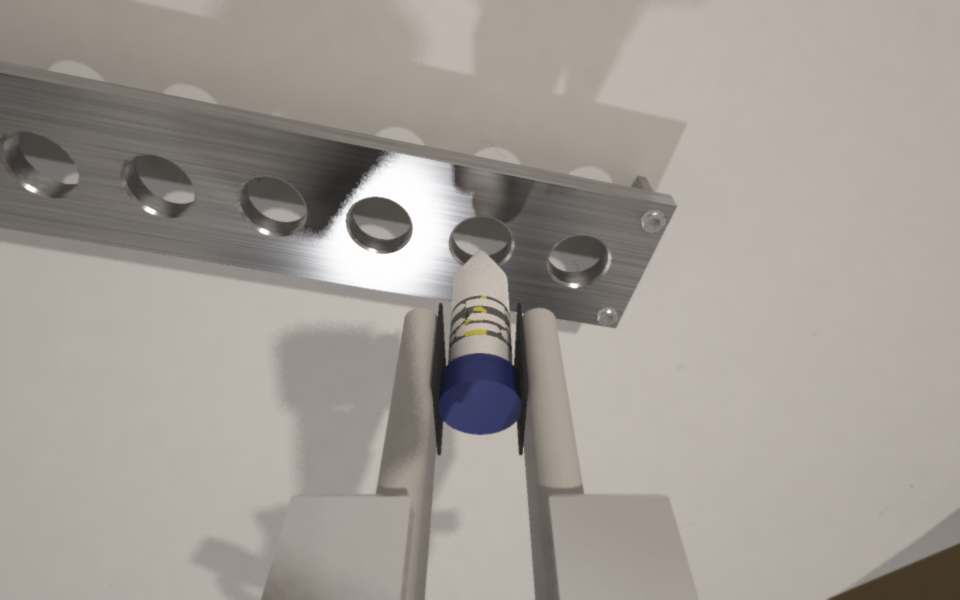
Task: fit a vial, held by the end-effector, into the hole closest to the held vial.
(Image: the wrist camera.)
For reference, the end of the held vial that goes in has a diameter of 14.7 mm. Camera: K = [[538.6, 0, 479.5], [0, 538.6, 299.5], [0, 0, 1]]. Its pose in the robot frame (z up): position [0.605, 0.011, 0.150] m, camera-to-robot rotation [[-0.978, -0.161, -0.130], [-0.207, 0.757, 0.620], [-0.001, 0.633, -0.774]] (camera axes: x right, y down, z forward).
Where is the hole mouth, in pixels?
x=481, y=244
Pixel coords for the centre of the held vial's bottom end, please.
x=480, y=255
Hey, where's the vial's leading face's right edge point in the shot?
x=487, y=255
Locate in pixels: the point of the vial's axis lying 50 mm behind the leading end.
x=480, y=385
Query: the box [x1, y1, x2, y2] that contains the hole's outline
[451, 218, 511, 269]
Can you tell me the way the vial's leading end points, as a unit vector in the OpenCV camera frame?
[0.00, -0.63, 0.78]
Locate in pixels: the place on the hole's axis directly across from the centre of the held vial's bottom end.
x=481, y=259
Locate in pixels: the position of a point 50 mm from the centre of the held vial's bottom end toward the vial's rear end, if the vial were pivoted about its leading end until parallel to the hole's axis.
x=480, y=386
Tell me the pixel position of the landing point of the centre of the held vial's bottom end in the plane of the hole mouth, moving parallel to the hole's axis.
x=480, y=240
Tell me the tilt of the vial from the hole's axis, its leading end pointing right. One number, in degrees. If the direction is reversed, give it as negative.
0
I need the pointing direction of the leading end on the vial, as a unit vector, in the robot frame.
[0.00, 0.00, -1.00]
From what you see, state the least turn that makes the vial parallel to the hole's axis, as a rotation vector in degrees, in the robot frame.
[0, 0, 0]
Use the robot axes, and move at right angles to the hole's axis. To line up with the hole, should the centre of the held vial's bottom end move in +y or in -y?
+y
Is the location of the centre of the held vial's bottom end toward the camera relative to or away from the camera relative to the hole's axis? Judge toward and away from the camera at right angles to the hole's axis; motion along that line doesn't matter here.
Toward
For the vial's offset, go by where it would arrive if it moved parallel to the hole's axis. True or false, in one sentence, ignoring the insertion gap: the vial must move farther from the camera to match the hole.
True, it must move farther from the camera.
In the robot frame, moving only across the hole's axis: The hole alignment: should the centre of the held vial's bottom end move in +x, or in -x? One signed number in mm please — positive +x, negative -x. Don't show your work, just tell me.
-0.5
